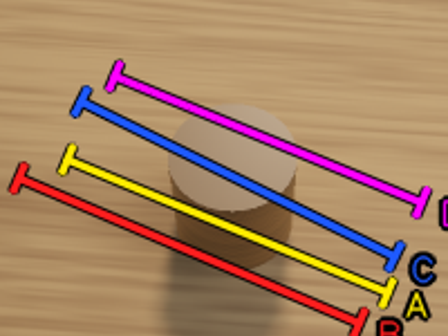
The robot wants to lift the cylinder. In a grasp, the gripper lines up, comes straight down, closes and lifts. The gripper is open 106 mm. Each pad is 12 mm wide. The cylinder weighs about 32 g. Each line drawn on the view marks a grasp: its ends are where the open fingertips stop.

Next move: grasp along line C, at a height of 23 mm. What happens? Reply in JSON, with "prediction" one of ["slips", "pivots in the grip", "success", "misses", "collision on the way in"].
{"prediction": "success"}
